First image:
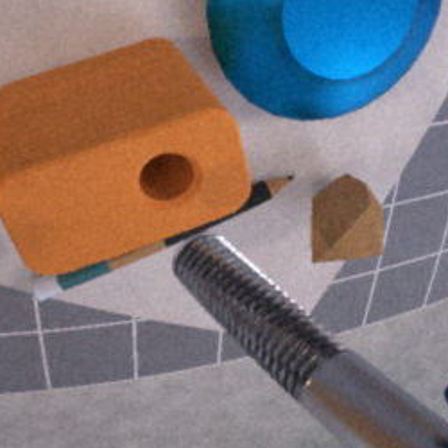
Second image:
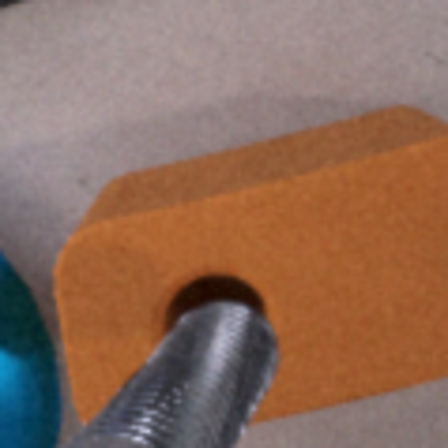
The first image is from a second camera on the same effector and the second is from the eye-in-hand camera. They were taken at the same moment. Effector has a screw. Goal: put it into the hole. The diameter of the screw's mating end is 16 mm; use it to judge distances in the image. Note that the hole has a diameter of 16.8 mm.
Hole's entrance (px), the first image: [168, 180]
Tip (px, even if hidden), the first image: [198, 256]
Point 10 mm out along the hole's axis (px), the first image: [178, 199]
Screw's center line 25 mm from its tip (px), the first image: [254, 311]
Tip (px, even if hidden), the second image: [224, 354]
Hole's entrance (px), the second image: [215, 326]
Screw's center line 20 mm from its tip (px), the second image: [189, 402]
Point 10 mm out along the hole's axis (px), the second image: [214, 342]
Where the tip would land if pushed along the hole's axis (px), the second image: [224, 304]
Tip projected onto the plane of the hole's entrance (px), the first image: [165, 192]
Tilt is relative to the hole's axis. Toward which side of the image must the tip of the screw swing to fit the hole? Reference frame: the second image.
Left
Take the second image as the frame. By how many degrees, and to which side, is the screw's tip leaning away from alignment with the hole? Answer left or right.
11.9 degrees, right
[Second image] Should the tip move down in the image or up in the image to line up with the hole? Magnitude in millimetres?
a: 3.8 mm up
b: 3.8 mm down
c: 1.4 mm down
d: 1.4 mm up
b
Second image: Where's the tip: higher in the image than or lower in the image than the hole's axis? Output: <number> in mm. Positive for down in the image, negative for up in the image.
-3.8
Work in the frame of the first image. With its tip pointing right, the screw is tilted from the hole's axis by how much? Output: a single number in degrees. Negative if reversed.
-12.1
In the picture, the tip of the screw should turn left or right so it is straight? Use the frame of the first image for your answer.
right
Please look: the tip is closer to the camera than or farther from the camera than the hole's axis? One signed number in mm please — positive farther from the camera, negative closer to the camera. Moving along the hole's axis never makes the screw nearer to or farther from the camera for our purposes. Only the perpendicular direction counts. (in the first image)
3.2
